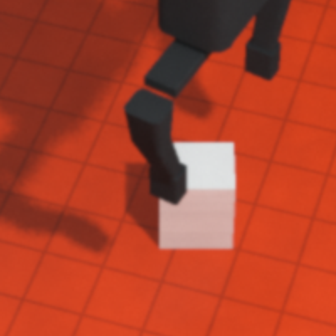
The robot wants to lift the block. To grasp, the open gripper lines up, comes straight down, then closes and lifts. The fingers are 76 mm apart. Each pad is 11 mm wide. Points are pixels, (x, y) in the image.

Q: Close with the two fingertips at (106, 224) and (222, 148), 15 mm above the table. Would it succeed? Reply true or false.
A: false
